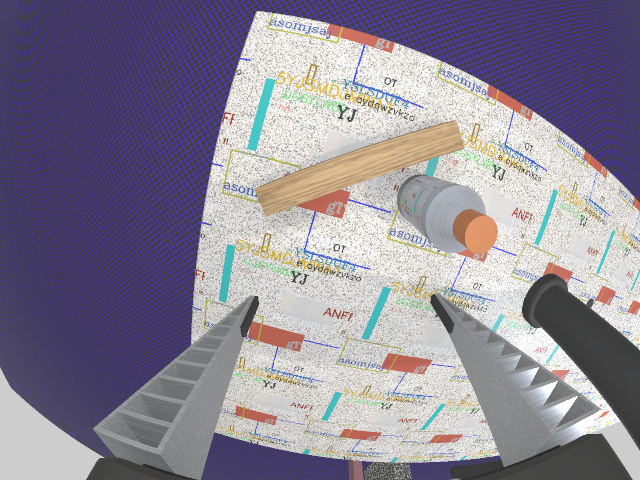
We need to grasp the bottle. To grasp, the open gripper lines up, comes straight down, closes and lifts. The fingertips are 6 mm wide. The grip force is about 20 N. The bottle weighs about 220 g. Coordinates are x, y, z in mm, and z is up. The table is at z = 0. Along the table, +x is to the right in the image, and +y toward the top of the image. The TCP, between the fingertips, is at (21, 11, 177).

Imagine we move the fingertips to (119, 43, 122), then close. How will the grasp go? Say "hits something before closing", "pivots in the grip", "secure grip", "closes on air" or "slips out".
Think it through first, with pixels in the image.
Open fingertips: (411, 222) and (519, 224)
Their height above the table: 122 mm
Way in: clear.
The fingers overlap it by 20 mm from their tips.
Width at the pads: 27 mm
Once gripped, the pads press on it about 5° from head-on.
Weight: about 220 g
Center of mass: (439, 209), 4 mm horizontally from the middle of where it's gripped
The pads can hold that.
Answer: secure grip

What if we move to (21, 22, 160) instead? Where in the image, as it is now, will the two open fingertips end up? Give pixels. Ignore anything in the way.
(263, 271) and (423, 269)

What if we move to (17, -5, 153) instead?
(263, 303) and (409, 302)

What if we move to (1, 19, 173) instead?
(227, 284) and (398, 284)

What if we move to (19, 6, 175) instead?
(257, 306) and (424, 304)
